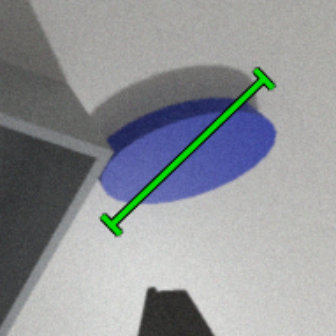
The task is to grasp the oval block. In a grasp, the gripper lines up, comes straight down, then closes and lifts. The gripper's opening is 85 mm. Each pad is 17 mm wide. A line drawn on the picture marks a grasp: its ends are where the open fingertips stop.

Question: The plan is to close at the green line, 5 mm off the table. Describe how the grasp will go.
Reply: It's held firmly, and lifts cleanly.
